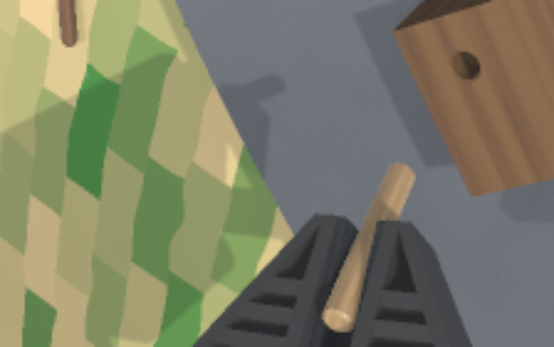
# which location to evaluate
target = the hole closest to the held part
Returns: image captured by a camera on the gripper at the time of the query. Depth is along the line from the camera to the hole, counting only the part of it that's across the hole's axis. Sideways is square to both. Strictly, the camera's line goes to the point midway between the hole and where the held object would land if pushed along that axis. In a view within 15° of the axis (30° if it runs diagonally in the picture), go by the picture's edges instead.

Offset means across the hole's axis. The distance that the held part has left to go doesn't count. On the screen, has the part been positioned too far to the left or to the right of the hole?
It has been positioned too far to the right.

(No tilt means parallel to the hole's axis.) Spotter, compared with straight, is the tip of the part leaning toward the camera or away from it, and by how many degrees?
Toward the camera, 5°

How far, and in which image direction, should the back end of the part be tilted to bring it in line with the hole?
8° to the left

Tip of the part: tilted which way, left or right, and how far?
8° to the left

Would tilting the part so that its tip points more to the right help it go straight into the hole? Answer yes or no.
yes

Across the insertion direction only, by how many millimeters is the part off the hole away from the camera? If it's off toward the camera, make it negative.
+1.9 mm

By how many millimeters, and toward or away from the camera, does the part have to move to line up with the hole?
1.9 mm toward the camera.
